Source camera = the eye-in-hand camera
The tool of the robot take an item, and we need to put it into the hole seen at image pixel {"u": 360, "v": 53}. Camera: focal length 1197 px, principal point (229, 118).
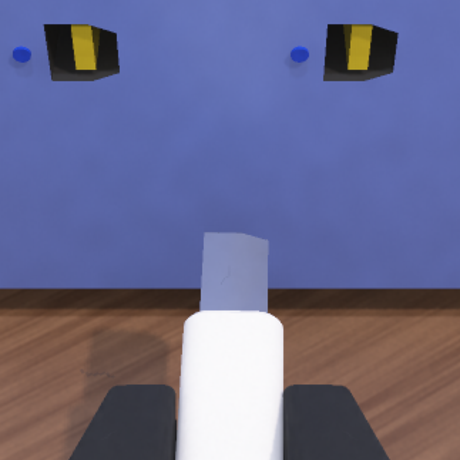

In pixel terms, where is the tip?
(236, 253)

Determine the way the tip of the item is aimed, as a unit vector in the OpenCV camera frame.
[0.03, -0.71, 0.70]

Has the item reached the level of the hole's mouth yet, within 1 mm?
no

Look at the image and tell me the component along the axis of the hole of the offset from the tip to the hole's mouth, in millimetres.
11

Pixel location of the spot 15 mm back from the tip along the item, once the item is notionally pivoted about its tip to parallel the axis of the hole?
(236, 363)

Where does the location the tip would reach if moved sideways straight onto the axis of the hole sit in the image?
(368, 122)

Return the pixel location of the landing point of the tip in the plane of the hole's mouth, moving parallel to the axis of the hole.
(235, 185)

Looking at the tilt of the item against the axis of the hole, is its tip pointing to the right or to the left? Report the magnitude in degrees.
2° right

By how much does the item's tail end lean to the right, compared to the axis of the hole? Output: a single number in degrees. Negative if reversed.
-2

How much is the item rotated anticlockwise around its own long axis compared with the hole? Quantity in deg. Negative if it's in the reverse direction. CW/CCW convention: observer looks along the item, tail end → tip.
0

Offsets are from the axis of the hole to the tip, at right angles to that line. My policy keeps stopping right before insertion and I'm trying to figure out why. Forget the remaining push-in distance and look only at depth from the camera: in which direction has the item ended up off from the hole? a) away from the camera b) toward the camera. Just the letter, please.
a

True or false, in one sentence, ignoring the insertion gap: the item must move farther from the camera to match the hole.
False, it must not move farther from the camera.
